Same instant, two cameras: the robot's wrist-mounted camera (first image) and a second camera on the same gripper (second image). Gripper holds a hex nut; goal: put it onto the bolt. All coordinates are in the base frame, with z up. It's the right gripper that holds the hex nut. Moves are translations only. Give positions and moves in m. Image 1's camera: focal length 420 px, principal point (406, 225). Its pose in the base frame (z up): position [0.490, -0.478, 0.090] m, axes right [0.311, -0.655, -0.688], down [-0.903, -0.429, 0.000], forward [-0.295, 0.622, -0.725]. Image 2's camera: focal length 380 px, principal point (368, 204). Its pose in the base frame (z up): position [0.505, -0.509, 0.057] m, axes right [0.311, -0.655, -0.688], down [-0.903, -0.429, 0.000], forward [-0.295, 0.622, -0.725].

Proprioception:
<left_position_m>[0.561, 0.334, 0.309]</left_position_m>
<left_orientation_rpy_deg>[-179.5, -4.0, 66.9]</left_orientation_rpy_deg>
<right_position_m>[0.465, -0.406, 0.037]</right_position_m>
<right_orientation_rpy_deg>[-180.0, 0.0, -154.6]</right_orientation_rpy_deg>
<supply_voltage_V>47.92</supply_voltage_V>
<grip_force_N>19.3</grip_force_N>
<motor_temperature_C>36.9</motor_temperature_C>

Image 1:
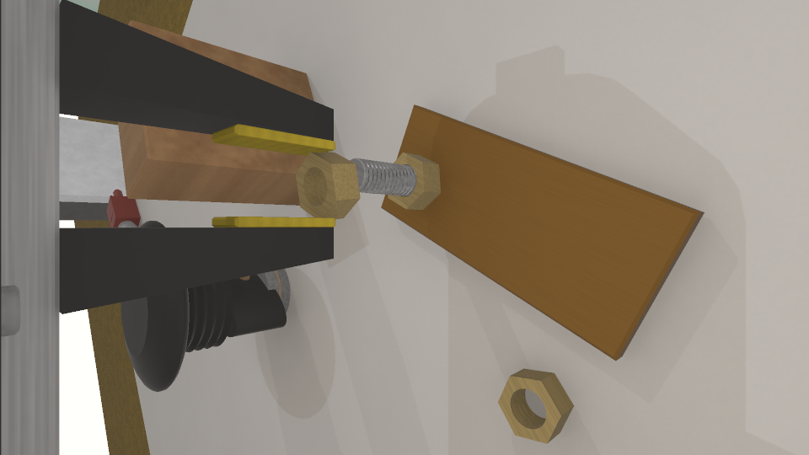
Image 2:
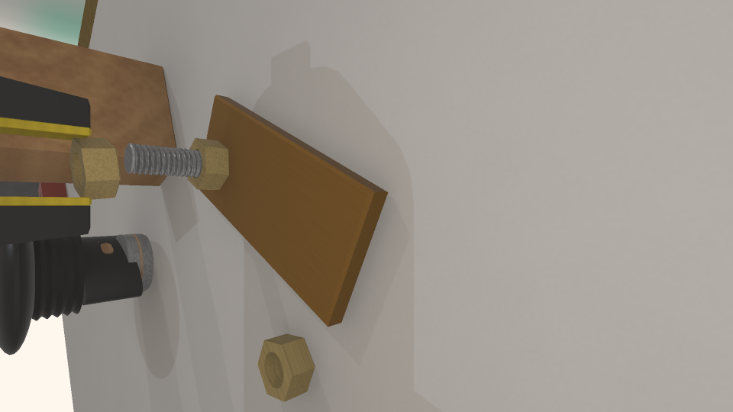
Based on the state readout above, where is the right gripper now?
[0.465, -0.406, 0.037]
